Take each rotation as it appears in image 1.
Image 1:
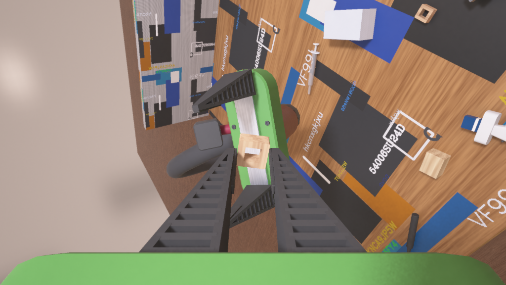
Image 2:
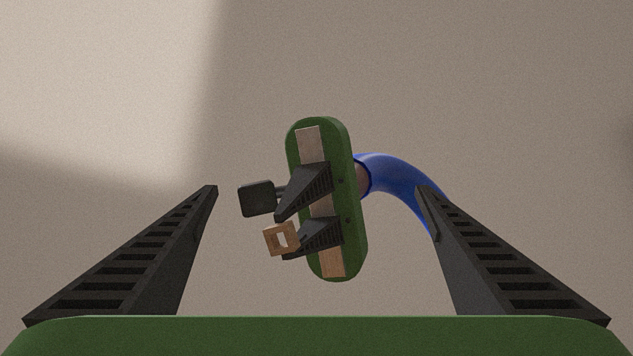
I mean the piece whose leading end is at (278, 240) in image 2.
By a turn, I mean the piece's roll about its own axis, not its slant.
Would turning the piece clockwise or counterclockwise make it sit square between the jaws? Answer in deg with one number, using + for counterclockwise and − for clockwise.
+8
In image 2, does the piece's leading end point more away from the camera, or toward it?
Toward
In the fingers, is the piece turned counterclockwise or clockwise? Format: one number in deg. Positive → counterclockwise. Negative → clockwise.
-8
